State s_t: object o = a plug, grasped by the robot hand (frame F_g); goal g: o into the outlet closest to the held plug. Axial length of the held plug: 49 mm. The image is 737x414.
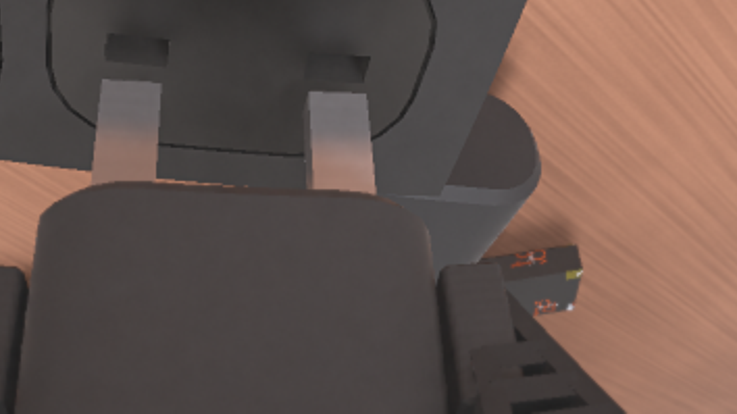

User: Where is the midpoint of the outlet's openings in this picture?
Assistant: (237, 60)
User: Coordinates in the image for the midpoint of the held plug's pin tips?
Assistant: (233, 94)
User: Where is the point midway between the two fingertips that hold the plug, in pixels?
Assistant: (232, 303)
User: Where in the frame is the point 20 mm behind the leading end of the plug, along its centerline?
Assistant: (232, 262)
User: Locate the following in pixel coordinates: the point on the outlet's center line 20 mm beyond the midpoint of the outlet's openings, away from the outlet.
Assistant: (234, 212)
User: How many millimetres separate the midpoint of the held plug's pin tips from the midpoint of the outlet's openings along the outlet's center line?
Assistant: 3.3 mm
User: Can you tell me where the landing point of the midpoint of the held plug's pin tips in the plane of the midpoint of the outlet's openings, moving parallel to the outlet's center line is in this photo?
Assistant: (234, 71)
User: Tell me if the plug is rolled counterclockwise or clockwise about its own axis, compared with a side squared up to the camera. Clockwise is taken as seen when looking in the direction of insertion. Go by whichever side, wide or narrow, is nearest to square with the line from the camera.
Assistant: clockwise
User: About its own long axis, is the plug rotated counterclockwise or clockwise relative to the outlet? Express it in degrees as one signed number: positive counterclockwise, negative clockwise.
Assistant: +1
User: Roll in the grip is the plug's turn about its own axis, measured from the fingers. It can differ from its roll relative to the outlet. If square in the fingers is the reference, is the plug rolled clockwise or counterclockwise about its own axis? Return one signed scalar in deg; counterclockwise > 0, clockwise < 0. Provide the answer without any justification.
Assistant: -5
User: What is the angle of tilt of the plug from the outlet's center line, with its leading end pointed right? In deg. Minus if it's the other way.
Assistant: -1
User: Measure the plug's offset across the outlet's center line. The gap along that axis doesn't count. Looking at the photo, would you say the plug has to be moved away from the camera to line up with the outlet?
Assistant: No
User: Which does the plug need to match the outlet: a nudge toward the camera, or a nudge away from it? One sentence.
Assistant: It needs a nudge toward the camera.
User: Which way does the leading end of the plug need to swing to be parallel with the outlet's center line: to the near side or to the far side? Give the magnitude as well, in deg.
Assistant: 6 deg to the far side
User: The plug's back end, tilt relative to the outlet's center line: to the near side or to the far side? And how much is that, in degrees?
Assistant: 6 deg to the far side
